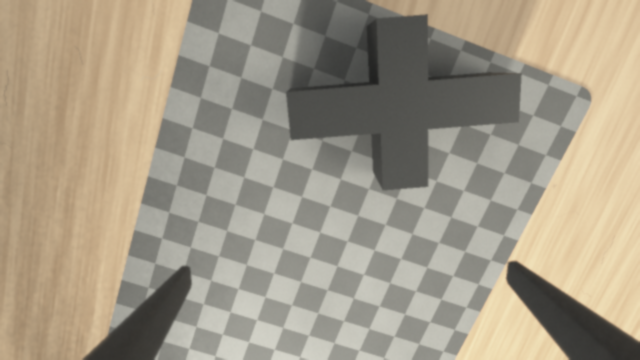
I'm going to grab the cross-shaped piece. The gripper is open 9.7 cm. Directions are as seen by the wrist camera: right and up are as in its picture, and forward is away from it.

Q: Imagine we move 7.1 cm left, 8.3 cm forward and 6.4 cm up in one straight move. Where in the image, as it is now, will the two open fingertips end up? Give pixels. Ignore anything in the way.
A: (104, 112) and (293, 110)

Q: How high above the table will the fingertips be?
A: -0.4 cm

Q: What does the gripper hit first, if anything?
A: The cross-shaped piece
